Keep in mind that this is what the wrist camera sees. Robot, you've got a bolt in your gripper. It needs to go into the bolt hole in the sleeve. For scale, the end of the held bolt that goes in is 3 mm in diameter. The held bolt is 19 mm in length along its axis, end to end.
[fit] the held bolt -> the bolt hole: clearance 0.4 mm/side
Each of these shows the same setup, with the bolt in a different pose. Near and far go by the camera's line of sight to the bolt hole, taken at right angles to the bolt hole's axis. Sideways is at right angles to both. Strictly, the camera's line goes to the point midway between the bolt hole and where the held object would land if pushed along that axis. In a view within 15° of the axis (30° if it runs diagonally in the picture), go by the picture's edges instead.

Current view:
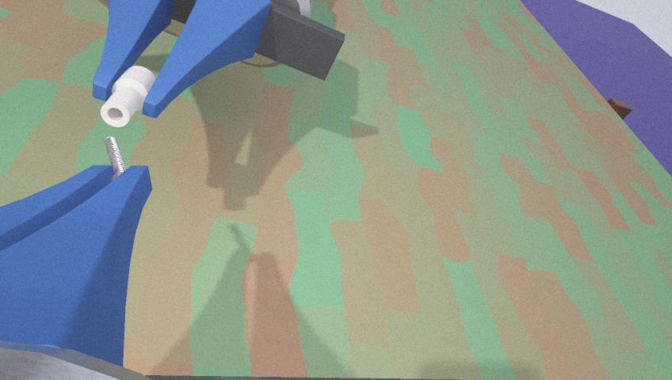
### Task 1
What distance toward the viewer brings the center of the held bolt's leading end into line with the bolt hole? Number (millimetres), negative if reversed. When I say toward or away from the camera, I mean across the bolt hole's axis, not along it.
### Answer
2.6
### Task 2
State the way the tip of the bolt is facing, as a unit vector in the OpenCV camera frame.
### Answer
[-0.47, -0.65, 0.60]

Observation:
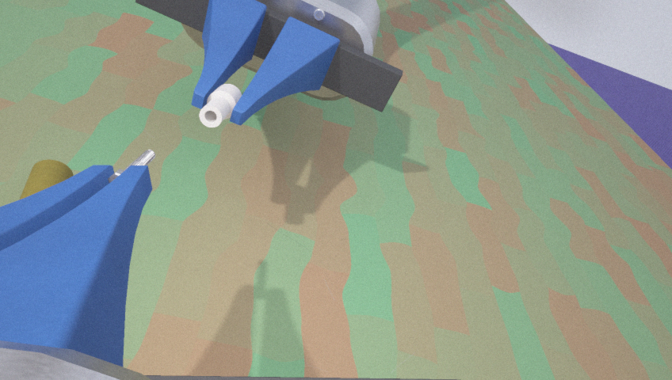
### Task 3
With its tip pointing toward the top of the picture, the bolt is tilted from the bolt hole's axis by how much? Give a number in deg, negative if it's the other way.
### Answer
0
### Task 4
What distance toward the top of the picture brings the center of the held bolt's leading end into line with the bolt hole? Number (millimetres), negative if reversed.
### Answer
2.8
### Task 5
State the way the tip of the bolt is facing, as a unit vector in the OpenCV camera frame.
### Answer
[0.02, -0.44, 0.90]

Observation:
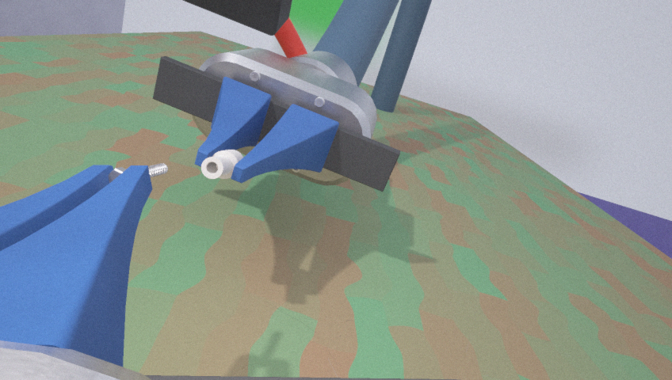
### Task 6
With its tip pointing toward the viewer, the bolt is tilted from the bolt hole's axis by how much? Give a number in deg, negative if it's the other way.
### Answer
11
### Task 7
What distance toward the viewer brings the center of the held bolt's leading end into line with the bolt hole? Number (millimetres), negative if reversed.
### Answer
5.3
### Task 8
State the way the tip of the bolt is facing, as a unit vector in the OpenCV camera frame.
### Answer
[0.21, -0.19, 0.96]

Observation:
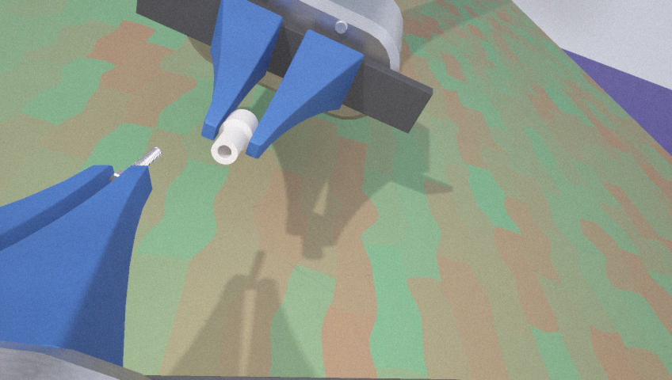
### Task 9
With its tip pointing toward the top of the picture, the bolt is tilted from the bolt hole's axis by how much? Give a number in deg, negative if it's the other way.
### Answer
3
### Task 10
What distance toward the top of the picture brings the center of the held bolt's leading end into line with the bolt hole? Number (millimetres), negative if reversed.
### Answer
-0.9
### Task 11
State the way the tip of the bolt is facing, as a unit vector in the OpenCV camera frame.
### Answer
[0.13, -0.48, 0.87]

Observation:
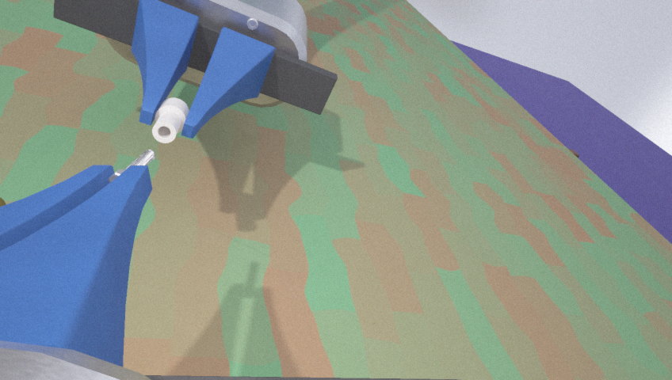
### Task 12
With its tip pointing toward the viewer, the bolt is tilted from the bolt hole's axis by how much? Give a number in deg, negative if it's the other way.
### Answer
7
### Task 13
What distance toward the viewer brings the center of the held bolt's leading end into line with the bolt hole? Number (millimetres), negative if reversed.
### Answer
-1.2
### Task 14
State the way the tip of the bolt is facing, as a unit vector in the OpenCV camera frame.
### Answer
[0.01, -0.44, 0.90]

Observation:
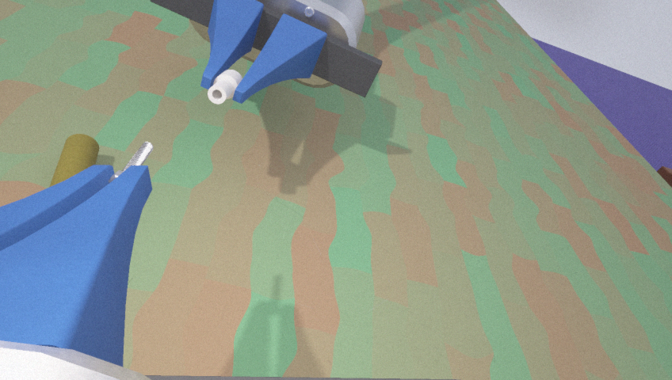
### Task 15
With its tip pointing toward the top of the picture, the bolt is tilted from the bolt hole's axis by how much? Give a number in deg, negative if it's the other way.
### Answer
9
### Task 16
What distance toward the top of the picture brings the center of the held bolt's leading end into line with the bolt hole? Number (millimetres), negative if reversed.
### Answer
-0.7
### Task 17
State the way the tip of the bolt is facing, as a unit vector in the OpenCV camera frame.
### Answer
[0.01, -0.57, 0.82]

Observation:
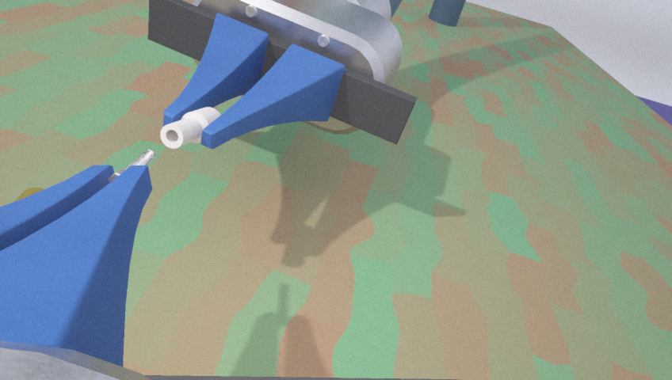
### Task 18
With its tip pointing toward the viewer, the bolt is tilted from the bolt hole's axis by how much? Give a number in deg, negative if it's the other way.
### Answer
-6
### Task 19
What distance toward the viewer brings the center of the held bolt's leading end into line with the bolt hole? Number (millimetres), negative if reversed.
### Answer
1.0
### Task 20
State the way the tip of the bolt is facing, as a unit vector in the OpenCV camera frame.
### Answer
[0.01, -0.44, 0.90]

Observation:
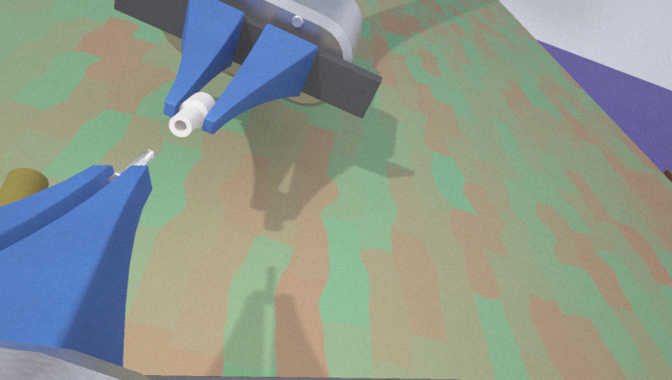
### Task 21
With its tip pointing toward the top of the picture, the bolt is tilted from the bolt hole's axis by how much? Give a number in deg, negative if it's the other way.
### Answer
0
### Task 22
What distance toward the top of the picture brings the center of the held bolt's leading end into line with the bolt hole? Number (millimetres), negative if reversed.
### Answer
0.0
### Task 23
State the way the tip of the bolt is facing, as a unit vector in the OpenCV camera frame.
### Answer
[0.01, -0.44, 0.90]
